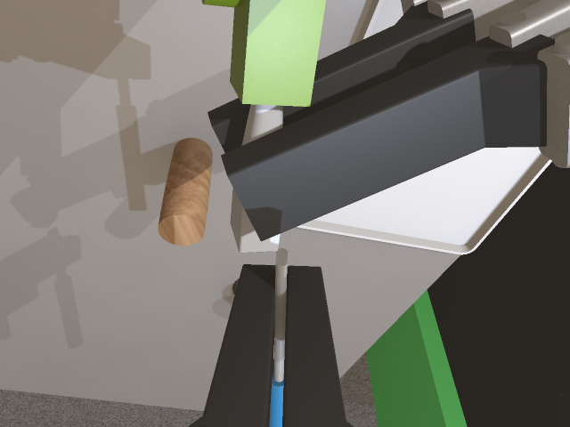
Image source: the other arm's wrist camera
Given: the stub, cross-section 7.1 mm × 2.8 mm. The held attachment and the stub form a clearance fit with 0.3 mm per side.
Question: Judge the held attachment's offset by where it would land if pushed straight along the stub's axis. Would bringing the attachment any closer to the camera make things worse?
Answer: No
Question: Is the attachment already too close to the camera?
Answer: No
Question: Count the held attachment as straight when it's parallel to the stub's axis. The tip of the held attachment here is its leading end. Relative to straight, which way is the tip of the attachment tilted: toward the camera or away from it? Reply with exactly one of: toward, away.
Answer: toward
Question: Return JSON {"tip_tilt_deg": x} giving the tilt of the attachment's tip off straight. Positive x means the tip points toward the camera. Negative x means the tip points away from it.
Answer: {"tip_tilt_deg": 2.2}
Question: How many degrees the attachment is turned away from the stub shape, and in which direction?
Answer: 15.6° counterclockwise
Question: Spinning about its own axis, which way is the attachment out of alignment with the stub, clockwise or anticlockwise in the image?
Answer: It's out anticlockwise.
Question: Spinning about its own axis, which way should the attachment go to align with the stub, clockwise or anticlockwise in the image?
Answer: It should go clockwise.
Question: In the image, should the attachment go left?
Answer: No
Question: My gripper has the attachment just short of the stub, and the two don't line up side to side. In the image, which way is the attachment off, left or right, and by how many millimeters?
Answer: Left, 7 mm
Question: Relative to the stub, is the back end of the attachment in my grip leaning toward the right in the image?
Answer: Yes
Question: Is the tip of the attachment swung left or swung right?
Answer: It's swung left.
